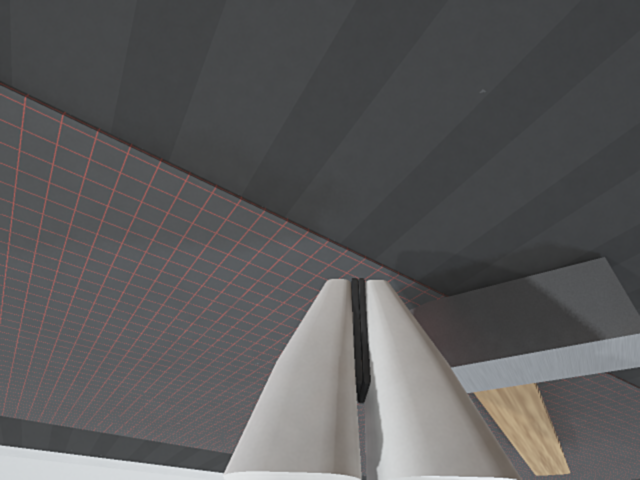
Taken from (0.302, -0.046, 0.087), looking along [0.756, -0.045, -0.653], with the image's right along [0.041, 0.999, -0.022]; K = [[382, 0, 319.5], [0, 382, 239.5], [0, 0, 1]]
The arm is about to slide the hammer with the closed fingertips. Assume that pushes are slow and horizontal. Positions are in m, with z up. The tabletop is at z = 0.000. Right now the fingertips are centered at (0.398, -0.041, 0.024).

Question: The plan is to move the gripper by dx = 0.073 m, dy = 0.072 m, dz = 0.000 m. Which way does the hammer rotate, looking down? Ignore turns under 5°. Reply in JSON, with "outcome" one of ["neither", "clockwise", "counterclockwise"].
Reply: {"outcome": "neither"}
